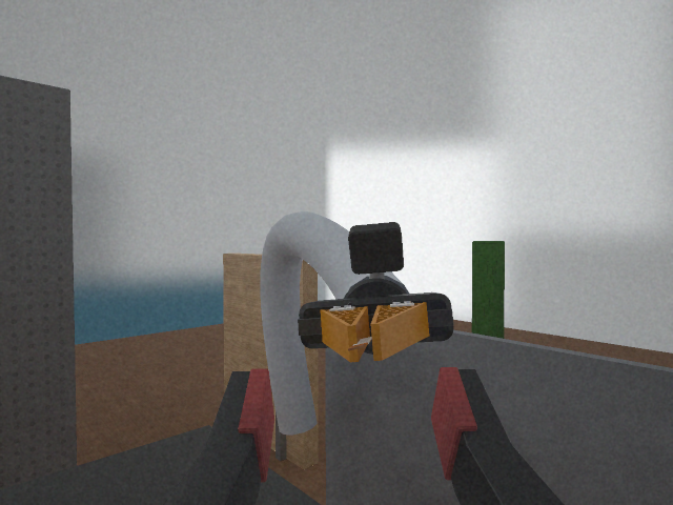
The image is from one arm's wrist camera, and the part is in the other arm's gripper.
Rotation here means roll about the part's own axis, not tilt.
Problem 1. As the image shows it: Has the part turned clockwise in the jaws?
no
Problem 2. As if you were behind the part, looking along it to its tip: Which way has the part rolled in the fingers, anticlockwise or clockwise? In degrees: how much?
clockwise, 10°
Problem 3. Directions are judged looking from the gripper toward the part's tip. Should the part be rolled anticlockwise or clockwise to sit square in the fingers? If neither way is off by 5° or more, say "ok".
anticlockwise
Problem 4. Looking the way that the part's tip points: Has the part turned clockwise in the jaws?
yes
